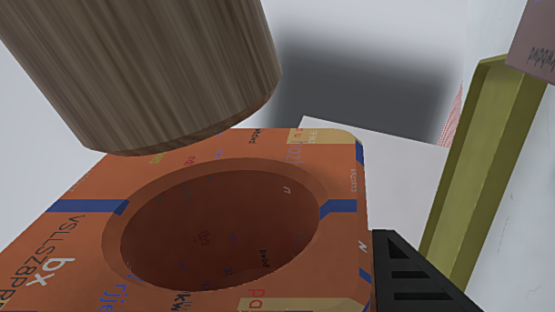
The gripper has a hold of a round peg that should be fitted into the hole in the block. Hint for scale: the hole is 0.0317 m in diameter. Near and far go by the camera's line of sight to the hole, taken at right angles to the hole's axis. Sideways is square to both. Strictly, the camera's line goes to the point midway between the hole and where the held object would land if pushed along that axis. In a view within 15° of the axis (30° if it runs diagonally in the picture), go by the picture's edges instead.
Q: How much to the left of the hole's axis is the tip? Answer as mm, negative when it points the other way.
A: 0.3
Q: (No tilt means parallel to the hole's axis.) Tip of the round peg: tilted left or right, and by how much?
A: Right by 11°
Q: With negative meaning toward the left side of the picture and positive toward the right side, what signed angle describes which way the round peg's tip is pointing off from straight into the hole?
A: +11°
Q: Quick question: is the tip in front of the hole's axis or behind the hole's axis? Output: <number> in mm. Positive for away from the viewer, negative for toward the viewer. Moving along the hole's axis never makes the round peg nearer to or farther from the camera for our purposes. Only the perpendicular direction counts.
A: 8.2
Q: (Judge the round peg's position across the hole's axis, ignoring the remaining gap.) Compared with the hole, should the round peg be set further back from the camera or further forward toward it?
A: Further forward
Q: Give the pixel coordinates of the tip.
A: (191, 110)
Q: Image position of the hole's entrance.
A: (222, 209)
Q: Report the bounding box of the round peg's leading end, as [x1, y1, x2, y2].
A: [104, 76, 273, 156]
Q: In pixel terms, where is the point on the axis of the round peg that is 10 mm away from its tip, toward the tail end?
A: (155, 40)
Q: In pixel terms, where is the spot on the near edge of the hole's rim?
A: (241, 274)
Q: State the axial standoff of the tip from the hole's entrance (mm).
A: 13.6 mm
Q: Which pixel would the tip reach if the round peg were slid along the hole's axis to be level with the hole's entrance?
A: (213, 185)
